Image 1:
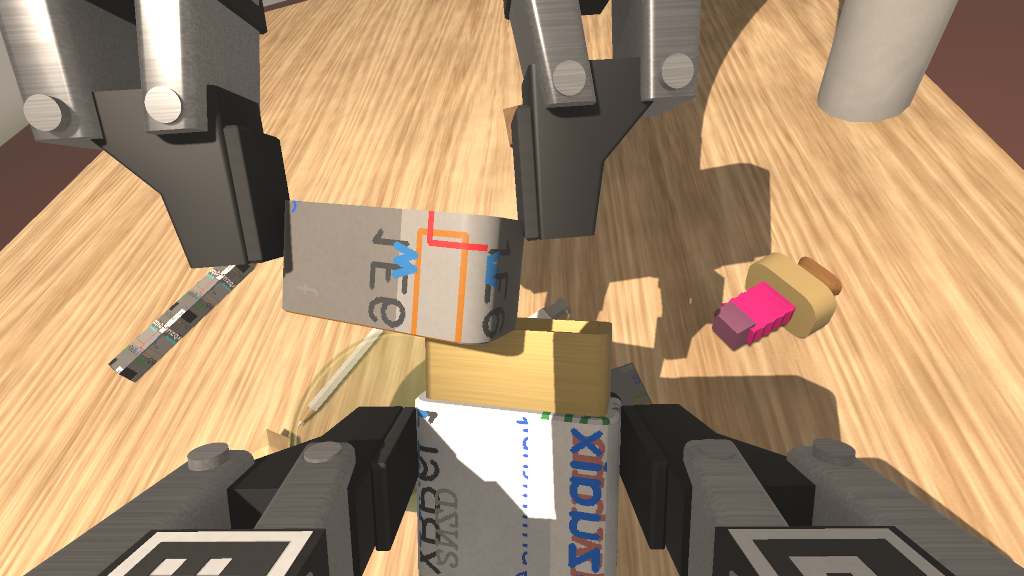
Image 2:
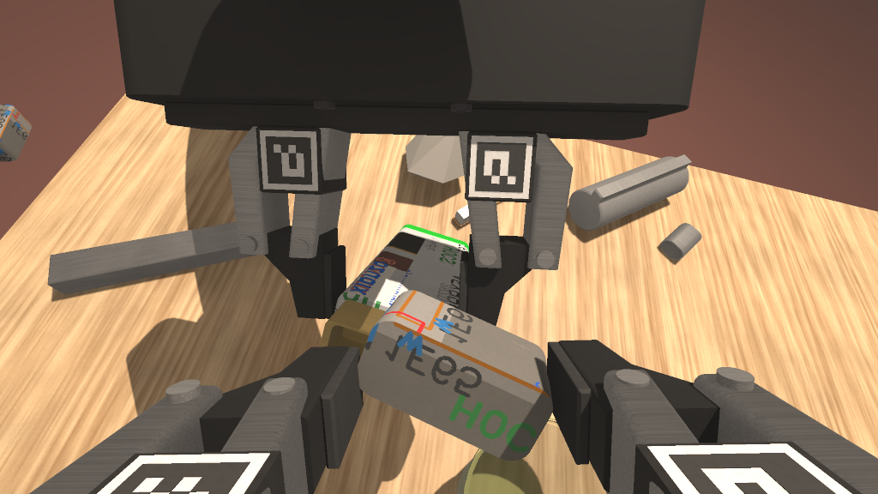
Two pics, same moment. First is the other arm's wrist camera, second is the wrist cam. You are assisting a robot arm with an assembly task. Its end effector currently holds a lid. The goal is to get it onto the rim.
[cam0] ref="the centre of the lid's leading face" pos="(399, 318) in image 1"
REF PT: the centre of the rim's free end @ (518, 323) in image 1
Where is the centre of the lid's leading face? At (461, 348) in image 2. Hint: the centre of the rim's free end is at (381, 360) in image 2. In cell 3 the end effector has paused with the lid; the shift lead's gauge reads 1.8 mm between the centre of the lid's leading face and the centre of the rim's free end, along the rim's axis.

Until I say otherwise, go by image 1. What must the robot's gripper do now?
Tilt the lid's rear end 5° left, pivoting on its leading end. Twist it 5° counterclockwise, as seen from its rear end. Move the lid 20.7 mm right and 3.6 mm away from the camera. Then guide it straight on.
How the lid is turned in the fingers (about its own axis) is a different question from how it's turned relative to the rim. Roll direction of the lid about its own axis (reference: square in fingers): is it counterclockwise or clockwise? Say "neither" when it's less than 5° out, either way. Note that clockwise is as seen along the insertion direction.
clockwise
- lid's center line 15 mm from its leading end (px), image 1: (404, 229)
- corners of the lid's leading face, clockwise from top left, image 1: (269, 309), (345, 298), (523, 326), (479, 348)
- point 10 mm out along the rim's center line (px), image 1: (519, 268)
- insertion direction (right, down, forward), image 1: [0.00, 1.00, 0.10]
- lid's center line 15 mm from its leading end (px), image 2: (452, 383)
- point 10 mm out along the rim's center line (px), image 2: (371, 383)
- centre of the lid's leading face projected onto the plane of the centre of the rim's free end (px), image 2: (462, 344)
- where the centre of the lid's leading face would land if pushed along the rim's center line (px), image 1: (399, 329)
